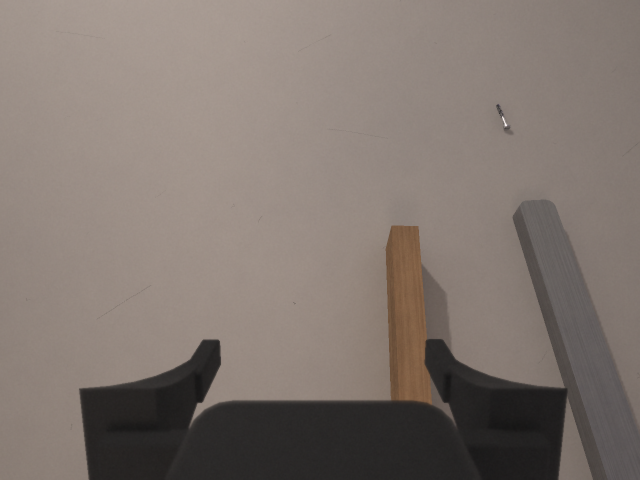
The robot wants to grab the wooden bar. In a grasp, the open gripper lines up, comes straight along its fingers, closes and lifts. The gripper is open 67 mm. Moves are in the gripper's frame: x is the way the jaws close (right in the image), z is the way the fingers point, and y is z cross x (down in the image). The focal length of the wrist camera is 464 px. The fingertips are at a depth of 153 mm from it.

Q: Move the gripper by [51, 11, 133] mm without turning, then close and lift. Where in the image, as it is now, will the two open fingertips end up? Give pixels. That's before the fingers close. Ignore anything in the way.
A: [350, 277] and [459, 277]

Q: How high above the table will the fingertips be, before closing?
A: 19 mm

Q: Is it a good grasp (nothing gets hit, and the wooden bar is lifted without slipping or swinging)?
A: Yes.

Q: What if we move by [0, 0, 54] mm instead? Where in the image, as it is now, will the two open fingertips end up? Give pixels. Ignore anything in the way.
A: [246, 301] and [398, 300]

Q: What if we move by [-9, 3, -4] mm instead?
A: [188, 365] and [397, 365]

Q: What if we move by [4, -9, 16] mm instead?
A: [240, 308] and [427, 308]

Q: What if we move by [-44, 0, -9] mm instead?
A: [73, 364] and [288, 363]
